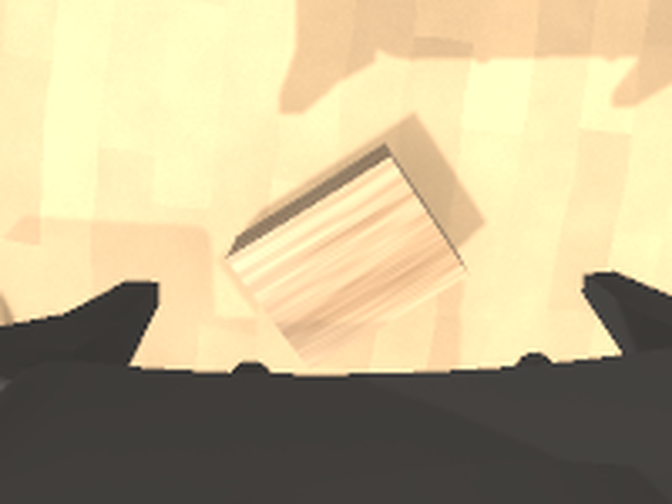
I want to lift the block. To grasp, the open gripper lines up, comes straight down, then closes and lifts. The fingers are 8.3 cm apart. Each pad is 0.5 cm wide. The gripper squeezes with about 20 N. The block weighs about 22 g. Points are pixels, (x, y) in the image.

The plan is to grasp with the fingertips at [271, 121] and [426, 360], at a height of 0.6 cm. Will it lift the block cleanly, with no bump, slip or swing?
Yes.
